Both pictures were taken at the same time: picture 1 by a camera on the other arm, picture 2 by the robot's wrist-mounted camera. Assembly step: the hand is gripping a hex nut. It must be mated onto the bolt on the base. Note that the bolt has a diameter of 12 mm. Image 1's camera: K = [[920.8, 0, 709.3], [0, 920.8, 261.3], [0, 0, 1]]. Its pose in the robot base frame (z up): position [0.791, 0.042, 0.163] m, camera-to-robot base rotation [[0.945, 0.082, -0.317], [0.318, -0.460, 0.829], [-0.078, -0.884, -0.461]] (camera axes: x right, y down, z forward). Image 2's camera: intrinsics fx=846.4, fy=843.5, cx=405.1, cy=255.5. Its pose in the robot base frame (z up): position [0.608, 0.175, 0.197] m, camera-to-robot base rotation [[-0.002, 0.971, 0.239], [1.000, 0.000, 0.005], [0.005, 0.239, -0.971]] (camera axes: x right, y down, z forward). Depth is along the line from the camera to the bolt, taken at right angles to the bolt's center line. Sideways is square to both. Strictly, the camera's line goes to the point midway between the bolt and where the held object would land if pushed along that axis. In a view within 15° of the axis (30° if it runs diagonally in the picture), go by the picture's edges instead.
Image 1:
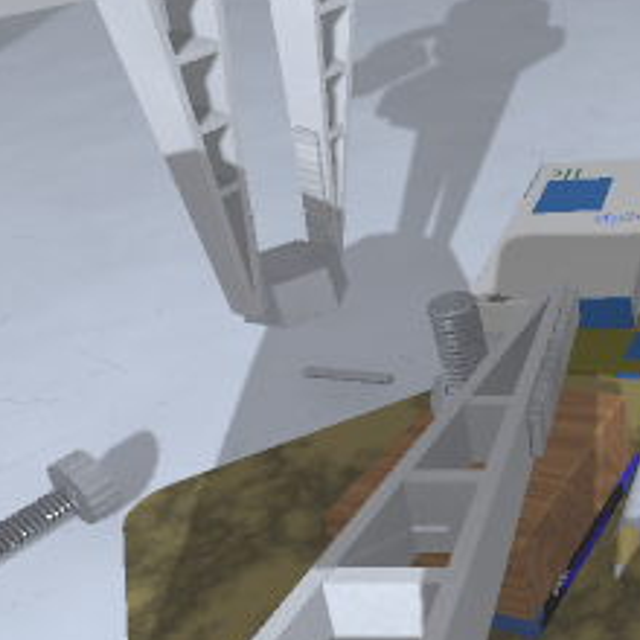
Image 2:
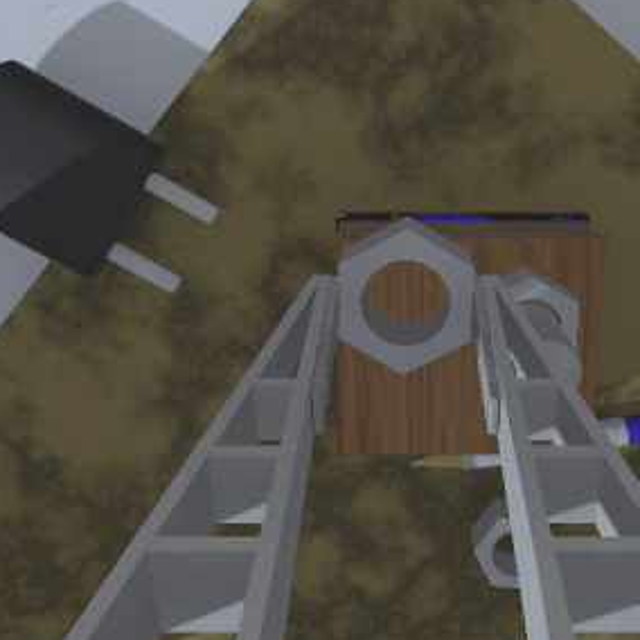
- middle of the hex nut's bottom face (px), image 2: (405, 284)
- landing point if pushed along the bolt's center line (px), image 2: (405, 265)
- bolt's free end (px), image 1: (451, 302)
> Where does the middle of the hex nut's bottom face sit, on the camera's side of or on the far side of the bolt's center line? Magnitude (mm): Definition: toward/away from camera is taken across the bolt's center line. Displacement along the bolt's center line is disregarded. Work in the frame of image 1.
5.1 mm to the camera's side
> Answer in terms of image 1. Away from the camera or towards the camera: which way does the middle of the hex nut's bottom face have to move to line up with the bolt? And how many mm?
5.1 mm away
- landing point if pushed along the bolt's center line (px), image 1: (314, 350)
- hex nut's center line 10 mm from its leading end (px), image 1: (285, 262)
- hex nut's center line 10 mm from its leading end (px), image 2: (405, 303)
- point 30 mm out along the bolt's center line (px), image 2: (585, 451)
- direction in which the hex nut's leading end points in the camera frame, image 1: [0.08, 0.88, 0.46]
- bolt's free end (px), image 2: (549, 372)
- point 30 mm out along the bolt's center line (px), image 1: (424, 186)
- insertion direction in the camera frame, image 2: [-0.01, -0.24, 0.97]
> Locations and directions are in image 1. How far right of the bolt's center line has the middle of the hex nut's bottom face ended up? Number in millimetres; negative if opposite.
-31.6
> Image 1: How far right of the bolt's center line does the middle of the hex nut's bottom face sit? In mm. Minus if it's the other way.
-31.6
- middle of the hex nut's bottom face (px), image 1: (298, 303)
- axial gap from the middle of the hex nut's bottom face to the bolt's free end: 12.0 mm
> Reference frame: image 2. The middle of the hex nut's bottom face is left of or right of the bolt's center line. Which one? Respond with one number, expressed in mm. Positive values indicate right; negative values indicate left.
-18.8
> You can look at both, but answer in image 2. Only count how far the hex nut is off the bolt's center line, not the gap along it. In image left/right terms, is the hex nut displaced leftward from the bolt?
Yes
